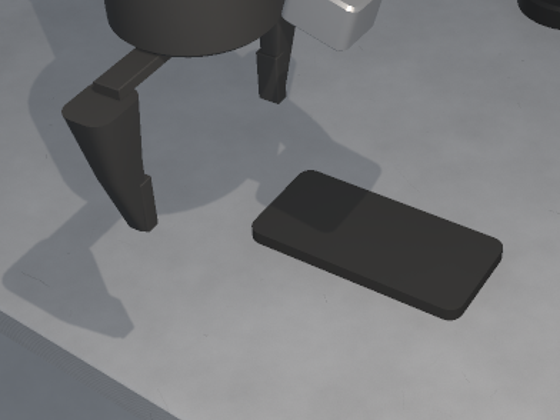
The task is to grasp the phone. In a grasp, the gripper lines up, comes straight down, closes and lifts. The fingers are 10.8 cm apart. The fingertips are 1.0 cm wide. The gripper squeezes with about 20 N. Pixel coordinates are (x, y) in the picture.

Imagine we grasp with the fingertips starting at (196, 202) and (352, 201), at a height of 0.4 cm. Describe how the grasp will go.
A finger hits the phone on the way in.
